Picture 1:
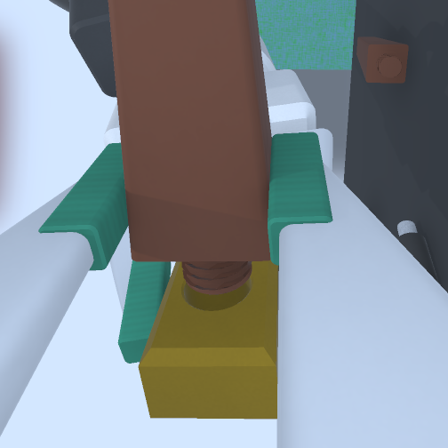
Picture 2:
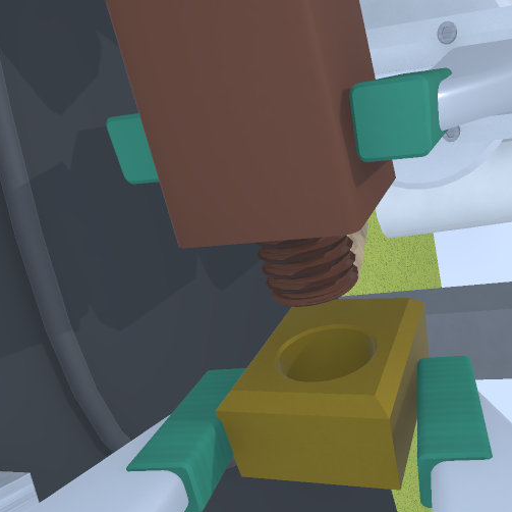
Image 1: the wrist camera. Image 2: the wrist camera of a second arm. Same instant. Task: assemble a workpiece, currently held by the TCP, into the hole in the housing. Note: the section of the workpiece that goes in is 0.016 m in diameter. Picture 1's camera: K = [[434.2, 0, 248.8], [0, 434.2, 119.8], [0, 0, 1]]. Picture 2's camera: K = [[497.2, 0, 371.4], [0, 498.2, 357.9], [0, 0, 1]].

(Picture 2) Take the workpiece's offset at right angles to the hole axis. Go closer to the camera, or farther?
Closer.
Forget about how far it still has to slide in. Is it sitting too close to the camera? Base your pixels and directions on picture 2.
No
